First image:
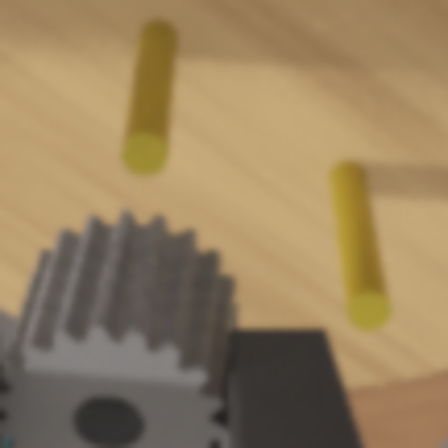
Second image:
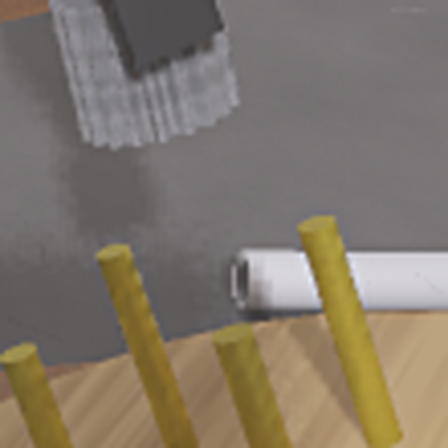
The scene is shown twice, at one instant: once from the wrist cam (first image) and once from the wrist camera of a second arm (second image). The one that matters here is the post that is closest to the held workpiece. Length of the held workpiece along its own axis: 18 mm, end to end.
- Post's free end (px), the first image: (144, 155)
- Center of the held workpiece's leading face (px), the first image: (134, 299)
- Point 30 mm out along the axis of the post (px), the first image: (128, 293)
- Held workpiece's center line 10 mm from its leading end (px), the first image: (120, 366)
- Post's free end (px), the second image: (232, 333)
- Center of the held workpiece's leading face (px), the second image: (159, 116)
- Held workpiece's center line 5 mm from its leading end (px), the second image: (150, 78)
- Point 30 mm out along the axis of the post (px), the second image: (160, 122)
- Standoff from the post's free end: 30.7 mm
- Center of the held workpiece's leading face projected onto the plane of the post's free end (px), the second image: (232, 331)
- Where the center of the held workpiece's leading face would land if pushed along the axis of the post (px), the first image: (149, 157)
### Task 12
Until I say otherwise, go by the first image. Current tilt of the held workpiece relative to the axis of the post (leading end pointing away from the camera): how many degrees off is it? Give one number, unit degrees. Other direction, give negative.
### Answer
-5
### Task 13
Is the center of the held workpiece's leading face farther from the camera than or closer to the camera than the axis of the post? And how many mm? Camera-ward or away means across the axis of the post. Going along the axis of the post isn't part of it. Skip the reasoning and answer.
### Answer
0.2 mm farther
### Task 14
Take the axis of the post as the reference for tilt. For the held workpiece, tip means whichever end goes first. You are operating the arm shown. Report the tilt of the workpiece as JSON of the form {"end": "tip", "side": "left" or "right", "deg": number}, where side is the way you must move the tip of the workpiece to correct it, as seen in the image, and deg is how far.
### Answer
{"end": "tip", "side": "left", "deg": 3}
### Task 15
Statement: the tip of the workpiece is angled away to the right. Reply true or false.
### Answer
true
